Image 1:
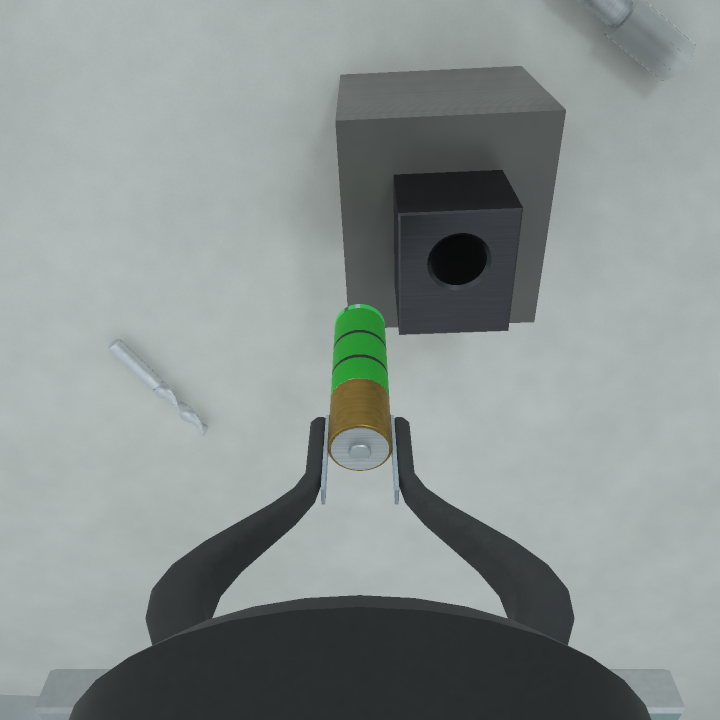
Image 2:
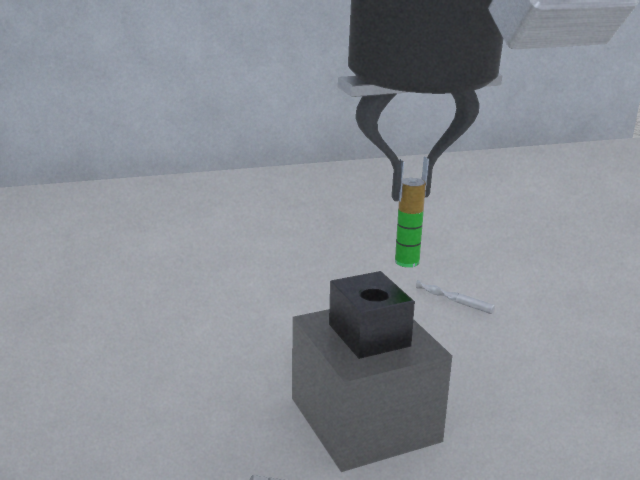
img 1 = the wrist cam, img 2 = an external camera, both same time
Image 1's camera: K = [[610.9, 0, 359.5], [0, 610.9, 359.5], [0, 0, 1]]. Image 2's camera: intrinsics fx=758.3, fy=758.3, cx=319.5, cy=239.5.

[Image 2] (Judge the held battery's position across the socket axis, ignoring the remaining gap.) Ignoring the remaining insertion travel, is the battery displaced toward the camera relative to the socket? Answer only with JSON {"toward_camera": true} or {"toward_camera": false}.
{"toward_camera": false}
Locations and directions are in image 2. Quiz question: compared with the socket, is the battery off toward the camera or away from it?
Away from it
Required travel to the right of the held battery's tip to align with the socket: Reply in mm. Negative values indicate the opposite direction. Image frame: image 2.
-17.2
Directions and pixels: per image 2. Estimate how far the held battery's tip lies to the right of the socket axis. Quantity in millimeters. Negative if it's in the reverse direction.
17.2
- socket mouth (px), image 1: (459, 262)
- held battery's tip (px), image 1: (359, 324)
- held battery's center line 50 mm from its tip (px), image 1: (360, 449)
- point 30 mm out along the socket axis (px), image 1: (475, 321)
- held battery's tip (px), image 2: (407, 262)
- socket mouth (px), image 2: (374, 293)
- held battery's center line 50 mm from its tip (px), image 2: (413, 181)
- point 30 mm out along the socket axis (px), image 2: (377, 244)
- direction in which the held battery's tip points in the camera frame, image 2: [-0.02, 0.91, 0.42]
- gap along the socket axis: 7.3 mm
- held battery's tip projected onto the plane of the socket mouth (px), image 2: (406, 273)
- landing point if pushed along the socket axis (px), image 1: (359, 311)
